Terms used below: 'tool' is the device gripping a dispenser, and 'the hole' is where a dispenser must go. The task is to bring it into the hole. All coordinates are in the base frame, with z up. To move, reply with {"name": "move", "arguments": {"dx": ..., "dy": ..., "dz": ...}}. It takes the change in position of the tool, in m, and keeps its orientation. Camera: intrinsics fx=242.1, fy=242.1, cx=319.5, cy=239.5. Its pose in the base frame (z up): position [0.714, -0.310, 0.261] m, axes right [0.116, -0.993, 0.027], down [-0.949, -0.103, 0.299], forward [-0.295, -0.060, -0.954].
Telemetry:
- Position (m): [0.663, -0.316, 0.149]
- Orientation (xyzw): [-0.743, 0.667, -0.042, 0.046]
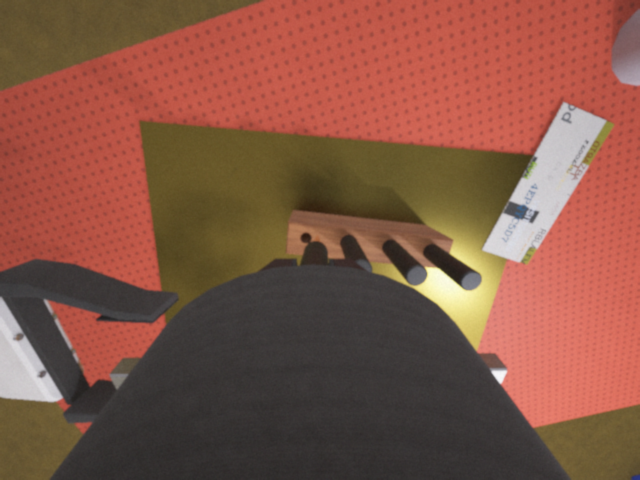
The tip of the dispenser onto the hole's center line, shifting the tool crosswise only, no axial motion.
{"name": "move", "arguments": {"dx": -0.005, "dy": 0.010, "dz": 0.000}}

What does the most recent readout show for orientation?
[-0.743, 0.667, -0.042, 0.046]

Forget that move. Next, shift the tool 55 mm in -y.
{"name": "move", "arguments": {"dx": 0.000, "dy": -0.055, "dz": 0.000}}
